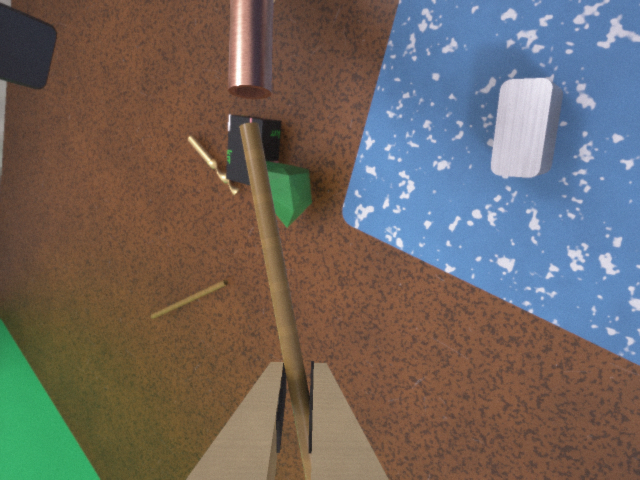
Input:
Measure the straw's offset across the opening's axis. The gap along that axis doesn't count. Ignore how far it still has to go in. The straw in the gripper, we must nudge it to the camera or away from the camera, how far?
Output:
Away from the camera, 3 mm.
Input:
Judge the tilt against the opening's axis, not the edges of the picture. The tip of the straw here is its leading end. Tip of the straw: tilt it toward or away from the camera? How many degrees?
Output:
Toward, 2°
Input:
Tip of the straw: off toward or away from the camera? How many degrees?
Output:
Away, 2°
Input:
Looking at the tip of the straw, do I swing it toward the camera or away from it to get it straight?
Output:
Toward
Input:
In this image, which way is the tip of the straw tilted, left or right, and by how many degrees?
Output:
Left, 12 degrees
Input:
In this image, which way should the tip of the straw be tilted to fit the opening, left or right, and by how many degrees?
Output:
Right, 12 degrees
